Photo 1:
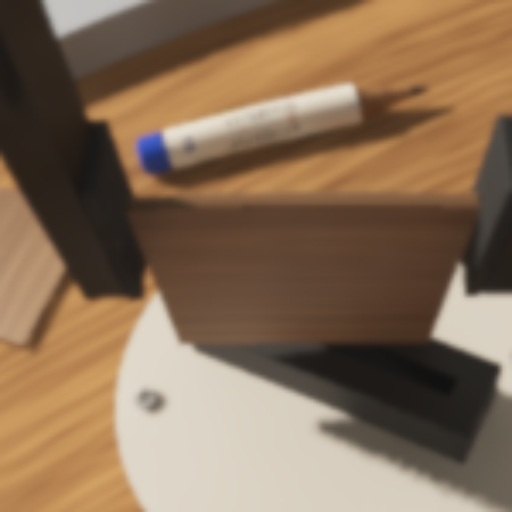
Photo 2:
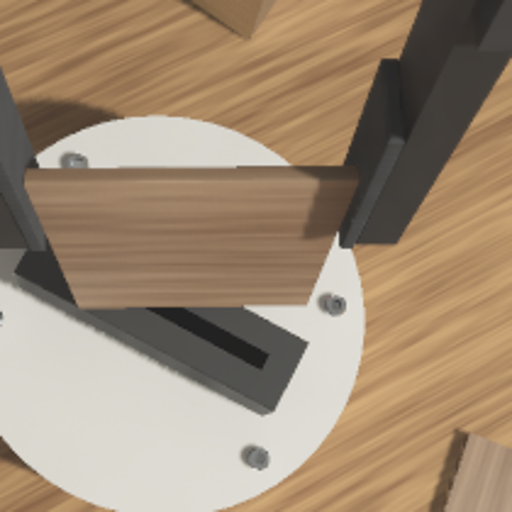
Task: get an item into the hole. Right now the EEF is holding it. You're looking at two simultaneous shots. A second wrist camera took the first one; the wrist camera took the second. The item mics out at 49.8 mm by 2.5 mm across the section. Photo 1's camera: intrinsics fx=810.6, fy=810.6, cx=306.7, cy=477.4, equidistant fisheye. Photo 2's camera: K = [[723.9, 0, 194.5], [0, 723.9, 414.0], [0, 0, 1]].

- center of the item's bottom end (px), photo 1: (304, 337)
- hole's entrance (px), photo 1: (336, 340)
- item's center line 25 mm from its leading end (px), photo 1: (304, 282)
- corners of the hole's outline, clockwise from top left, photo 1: (232, 291), (457, 378), (449, 396), (222, 306)
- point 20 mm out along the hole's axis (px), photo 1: (326, 286)
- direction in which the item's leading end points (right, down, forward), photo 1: [0.00, 0.21, 0.98]
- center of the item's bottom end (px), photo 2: (192, 301)
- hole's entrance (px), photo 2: (164, 308)
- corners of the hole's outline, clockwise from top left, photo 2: (65, 244), (269, 354), (261, 370), (56, 260)
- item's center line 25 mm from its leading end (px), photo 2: (192, 253)
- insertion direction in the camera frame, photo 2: [-0.12, 0.08, 0.99]
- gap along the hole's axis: 3.2 mm
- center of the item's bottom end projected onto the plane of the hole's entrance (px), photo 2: (191, 305)
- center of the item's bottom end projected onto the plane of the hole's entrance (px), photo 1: (306, 345)
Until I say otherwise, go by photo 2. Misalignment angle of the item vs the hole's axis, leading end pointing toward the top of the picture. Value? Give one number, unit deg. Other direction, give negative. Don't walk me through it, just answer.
-8
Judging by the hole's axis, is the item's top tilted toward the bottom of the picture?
no
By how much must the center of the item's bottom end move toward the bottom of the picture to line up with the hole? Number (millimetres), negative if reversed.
0.8
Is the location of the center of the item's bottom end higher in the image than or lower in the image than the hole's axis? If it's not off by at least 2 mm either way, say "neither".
neither
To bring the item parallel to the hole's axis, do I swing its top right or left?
right
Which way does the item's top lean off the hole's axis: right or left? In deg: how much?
7° left
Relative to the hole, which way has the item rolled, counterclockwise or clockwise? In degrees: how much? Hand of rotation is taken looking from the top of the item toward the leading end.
28° counterclockwise
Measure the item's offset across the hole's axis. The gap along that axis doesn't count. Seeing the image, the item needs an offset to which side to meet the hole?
The left
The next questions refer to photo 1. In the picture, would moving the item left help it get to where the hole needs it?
No
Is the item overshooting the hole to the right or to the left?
left
